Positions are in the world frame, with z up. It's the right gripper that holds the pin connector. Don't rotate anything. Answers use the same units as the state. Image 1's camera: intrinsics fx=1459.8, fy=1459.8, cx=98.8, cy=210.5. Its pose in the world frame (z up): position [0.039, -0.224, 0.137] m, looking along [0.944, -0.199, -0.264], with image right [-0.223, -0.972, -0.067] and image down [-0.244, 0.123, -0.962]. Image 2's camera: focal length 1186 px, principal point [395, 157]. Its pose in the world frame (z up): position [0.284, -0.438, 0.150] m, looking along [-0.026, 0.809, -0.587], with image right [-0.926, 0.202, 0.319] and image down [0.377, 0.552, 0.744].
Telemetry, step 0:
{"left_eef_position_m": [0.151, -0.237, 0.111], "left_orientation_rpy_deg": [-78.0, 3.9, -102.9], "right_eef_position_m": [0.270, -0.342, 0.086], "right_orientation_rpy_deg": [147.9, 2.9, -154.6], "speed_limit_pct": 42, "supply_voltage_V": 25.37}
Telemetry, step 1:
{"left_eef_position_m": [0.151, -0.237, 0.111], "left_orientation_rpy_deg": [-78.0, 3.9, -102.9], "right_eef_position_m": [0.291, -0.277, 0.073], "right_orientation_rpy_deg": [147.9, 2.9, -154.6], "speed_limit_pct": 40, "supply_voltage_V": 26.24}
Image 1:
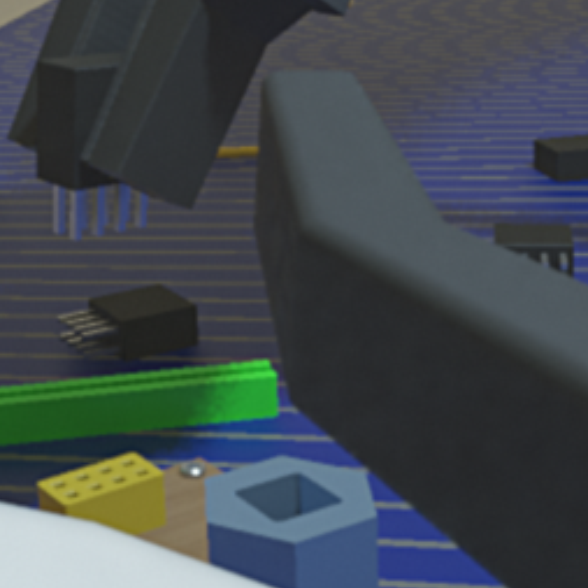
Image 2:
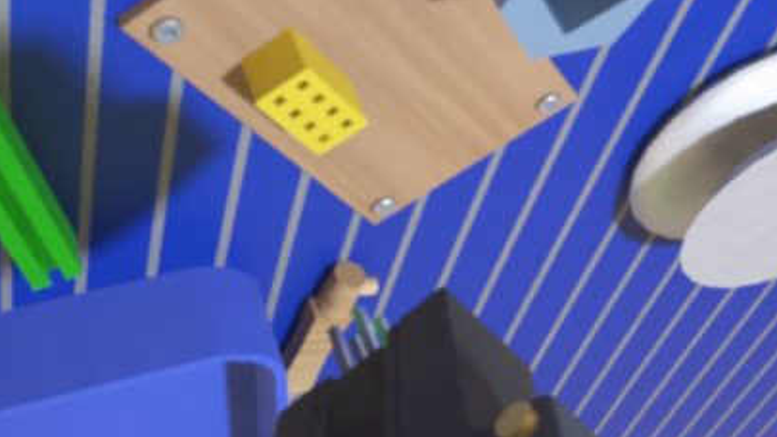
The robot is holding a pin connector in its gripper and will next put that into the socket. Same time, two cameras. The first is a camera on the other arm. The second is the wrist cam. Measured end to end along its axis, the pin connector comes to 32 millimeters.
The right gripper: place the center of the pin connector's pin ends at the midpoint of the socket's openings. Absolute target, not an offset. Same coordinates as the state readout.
[0.288, -0.273, 0.025]
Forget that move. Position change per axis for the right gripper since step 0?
[0.021, 0.065, -0.013]
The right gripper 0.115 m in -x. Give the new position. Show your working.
Now at [0.291, -0.277, 0.073]
Move by [-0.115, 0.000, 0.000]
x: 0.291 - 0.115 = 0.176
y: -0.277 + 0.000 = -0.277
z: 0.073 + 0.000 = 0.073
So: [0.176, -0.277, 0.073]
